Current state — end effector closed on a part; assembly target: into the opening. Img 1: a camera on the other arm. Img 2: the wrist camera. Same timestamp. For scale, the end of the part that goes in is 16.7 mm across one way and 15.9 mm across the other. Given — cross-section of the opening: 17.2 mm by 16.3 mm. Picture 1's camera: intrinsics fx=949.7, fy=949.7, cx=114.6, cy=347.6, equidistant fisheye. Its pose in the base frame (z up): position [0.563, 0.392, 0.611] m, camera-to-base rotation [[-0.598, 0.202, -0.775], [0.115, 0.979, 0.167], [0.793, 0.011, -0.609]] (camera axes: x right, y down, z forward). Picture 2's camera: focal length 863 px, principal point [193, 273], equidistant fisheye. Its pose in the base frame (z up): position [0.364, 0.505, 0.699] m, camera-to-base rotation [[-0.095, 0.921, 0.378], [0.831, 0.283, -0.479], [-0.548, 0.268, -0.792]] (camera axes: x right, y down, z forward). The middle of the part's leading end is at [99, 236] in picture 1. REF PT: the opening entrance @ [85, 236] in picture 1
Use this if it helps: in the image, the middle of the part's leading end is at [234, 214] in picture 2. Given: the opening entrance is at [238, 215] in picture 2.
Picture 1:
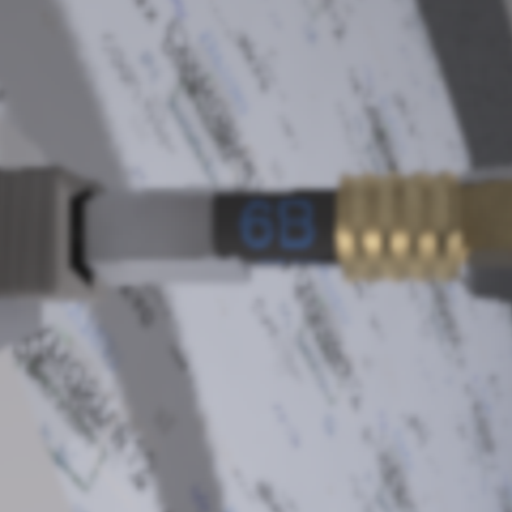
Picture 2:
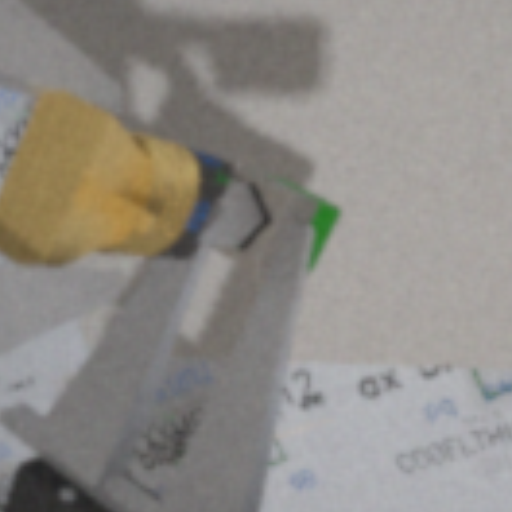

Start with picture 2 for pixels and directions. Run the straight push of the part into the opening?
Yes. It's lined up and straight, so push it straight in.
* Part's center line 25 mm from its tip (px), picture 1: [242, 231]
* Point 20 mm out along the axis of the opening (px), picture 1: [197, 232]
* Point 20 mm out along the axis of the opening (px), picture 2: [206, 209]
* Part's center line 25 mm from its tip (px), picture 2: [192, 206]
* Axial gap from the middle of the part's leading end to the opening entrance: 3 mm
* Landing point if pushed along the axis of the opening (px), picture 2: [238, 215]
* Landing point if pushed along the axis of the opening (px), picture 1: [85, 236]
